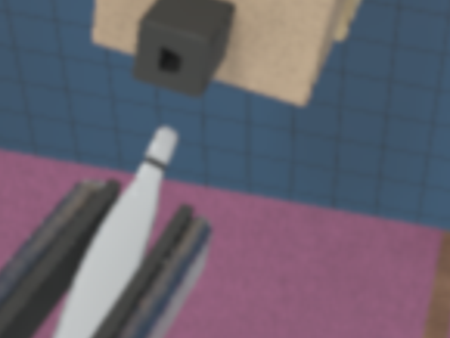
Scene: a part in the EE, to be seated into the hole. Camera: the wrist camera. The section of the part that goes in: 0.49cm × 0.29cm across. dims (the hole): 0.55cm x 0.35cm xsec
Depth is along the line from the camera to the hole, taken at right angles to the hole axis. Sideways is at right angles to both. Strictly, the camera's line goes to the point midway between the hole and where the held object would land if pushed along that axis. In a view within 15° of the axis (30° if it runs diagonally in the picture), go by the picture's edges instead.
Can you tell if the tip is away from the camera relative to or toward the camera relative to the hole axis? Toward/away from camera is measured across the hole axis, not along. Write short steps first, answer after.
Tip at (167, 135), hole at (170, 61)
Gap along the axis ≈ 10.6 mm
Pushed straight in, it lands at (199, 83)
Its miss has a component of 5.6 px away from the camera
Scale that way ≈ 4.4 px/mm
Offset = 5.6 / 4.4 = 1.3 mm
=> away

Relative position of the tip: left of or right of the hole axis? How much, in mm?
right, 5.6 mm

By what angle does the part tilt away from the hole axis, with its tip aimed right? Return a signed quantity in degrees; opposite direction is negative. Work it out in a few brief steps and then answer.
Tip at (167, 135)
20 mm back along its center line: (110, 268)
If it were straight, that would be at (89, 261)
The difference has a component of 21.5 px right
At about 8.17 px/mm, that's 21.5 / 8.17 = 2.6 mm
Its tail end leans asin(2.6 / 20) = 7° that way, so its tip points left
=> -7

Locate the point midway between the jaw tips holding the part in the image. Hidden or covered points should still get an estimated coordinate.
(147, 216)

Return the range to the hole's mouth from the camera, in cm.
13.9 cm

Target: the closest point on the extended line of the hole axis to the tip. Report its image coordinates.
(134, 112)
